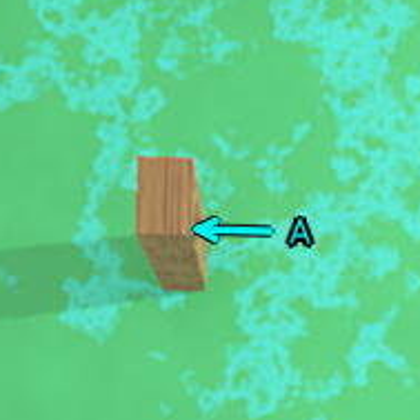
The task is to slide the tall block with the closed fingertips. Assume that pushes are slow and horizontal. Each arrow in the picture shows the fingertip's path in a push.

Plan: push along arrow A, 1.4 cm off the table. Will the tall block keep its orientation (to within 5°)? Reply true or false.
false
